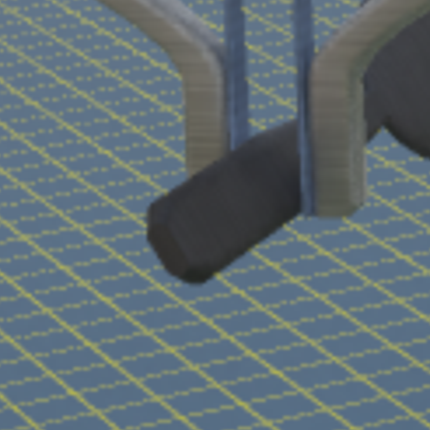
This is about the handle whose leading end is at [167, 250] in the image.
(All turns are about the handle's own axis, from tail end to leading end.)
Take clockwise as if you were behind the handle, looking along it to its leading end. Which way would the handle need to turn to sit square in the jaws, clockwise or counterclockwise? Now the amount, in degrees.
31° counterclockwise
